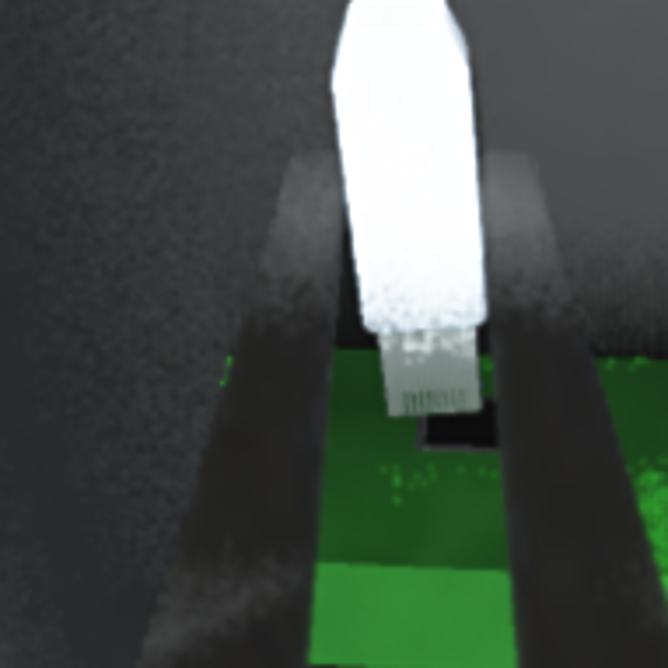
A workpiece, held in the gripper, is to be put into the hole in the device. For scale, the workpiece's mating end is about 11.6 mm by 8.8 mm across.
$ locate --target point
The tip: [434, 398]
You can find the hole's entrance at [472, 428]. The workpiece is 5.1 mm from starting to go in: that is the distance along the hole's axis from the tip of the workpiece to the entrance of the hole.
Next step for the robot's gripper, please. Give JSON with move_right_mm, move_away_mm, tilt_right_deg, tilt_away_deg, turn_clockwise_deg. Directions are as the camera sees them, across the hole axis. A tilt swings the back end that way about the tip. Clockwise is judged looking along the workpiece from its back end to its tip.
{"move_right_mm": 4.9, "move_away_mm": 0.0, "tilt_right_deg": 5, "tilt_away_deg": 0, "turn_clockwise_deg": 4}

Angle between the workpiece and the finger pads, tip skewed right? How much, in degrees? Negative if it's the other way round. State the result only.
5

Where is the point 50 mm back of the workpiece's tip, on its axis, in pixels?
[399, 47]

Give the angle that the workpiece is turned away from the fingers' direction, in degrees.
86°

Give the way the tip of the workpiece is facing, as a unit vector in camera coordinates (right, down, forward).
[0.09, 0.88, 0.47]

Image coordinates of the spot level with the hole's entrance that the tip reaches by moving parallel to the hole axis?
[434, 428]

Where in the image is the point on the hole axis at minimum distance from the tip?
[472, 398]
